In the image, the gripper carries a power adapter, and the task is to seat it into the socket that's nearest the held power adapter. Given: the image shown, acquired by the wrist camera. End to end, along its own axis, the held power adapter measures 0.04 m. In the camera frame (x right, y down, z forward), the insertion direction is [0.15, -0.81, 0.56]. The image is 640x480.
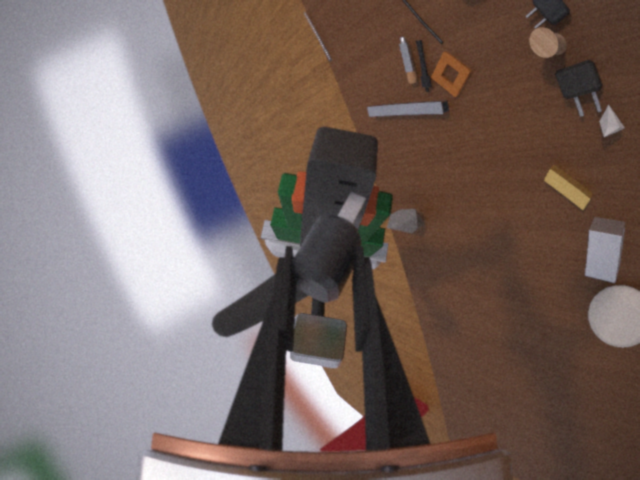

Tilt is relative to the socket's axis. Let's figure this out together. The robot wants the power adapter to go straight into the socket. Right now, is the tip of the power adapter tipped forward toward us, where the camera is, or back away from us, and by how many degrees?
Forward toward us, 9.1 degrees.
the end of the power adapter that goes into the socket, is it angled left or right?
right
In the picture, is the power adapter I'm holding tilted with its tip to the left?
No
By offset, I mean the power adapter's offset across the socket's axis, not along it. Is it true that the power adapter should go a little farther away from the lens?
No
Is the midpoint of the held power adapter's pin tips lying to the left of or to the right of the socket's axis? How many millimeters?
Right, 5.6 mm
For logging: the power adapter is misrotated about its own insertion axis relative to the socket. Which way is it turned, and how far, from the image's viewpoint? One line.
counterclockwise 6.6 degrees
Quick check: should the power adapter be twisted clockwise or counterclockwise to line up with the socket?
clockwise
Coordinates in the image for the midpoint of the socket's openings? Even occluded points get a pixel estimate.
[345, 194]
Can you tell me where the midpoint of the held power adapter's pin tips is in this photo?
[358, 204]
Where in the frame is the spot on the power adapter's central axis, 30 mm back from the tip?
[324, 266]
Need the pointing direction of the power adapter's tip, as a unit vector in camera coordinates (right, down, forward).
[0.46, -0.81, 0.38]
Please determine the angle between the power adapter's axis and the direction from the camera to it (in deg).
59.7°
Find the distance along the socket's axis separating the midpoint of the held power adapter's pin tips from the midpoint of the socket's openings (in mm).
2.2 mm
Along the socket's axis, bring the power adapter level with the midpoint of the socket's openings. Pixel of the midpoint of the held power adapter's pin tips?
[358, 200]
